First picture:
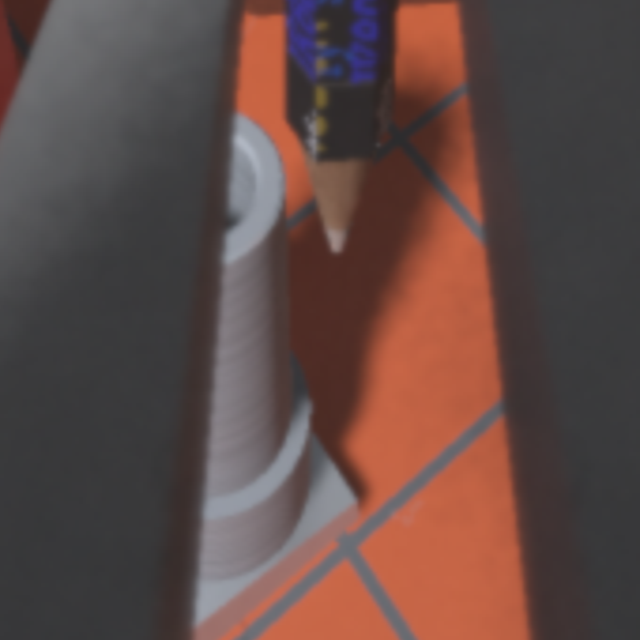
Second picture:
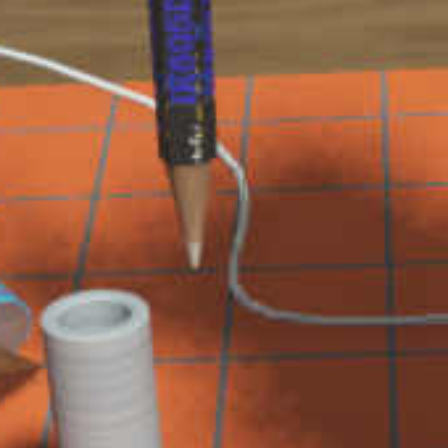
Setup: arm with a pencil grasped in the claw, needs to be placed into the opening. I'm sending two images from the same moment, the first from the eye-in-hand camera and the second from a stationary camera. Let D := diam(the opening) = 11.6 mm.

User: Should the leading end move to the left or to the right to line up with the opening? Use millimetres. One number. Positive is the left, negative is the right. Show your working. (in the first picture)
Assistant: Leading end at (337, 247), opening at (196, 181)
Gap along the axis ≈ 5.0 mm
Pushed straight in, it lands at (337, 279)
Its miss has a component of 136.8 px to the right
Scale that way ≈ 10.5 px/mm
Offset = 136.8 / 10.5 = 13.0 mm
So: +13.0
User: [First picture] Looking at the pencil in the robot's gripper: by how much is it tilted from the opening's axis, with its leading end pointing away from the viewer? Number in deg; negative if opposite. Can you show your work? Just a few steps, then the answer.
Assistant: If it were straight, the pencil would be seen about 32° from end-on
It's seen about 31° from end-on
Its tail end leans 32 - 31 = 1° toward the viewer, so its leading end points away from the viewer
So: +1
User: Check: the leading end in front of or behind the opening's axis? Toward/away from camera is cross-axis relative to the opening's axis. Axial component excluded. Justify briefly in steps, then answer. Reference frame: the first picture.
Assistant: The first picture: leading end at (337, 247), opening at (196, 181)
The second picture: leading end at (194, 266), opening at (94, 312)
Let g be the gap along the axis, d the offset away from the first picture's camera, and s the offset to the right in the first picture
s ≈ 13.0 mm
In the first picture it looks -6.9 mm out along the axis: 0.56 g + 0.82 d - 0.05 s = -6.9
In the second picture it looks 5.6 mm out along the axis: 0.9 g + 0.29 d + 0.33 s = 5.6
Solving: g = 5.0 mm, d = -11.0 mm
So: In front
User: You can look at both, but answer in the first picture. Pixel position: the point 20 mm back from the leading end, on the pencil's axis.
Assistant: (339, 108)
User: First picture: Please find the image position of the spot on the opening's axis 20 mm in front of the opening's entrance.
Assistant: (187, 45)
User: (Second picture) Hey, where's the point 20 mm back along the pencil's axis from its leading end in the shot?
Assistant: (187, 148)
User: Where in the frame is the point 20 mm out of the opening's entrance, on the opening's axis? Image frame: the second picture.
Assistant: (81, 196)
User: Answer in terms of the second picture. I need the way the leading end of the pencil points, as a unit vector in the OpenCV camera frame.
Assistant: [0.04, 0.85, 0.52]
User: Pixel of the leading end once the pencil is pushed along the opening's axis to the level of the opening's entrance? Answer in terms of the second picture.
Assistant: (197, 294)
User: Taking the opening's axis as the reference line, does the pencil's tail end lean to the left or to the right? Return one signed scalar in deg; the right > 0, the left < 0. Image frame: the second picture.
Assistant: +1
